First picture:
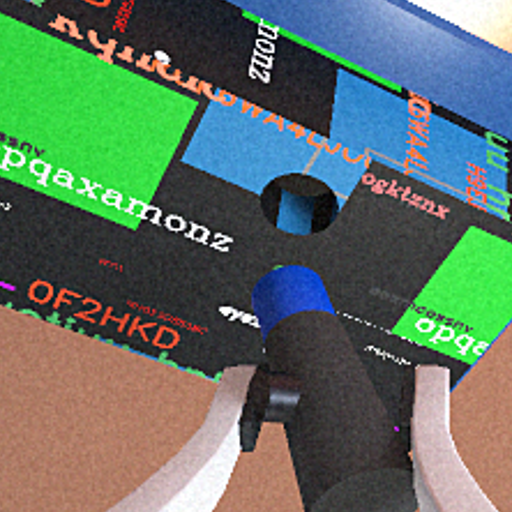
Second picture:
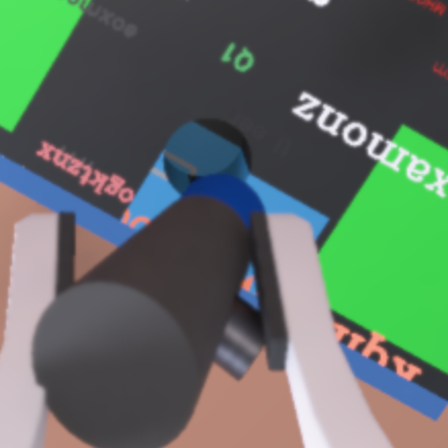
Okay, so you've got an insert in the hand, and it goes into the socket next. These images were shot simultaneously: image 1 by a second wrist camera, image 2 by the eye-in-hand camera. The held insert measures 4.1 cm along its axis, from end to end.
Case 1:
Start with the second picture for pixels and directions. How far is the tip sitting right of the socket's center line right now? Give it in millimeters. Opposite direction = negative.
0
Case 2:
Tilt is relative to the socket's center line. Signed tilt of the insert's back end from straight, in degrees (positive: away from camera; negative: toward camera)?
-9°
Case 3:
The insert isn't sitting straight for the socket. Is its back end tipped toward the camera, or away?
Toward
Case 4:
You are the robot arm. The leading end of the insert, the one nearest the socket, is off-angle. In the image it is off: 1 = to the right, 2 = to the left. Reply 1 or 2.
1
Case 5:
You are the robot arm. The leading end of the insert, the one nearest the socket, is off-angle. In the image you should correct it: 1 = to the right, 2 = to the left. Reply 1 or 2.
2
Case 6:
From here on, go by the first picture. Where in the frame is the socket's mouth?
[299, 204]
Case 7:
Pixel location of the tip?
[286, 291]
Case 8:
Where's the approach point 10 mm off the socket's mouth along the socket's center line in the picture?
[293, 245]
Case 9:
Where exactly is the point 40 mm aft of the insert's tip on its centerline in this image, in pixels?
[363, 498]
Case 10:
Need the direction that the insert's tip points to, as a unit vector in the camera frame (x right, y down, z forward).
[-0.35, -0.74, 0.58]
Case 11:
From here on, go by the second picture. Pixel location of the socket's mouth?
[207, 160]
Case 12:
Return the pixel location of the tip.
[223, 215]
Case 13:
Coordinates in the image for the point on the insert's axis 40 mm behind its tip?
[117, 362]
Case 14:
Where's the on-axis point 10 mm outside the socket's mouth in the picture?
[214, 188]
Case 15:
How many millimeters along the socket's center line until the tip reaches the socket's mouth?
20 mm
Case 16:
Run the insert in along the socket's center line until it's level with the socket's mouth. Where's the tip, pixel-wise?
[208, 156]
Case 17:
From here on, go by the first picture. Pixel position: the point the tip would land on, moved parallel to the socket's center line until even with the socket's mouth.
[298, 207]
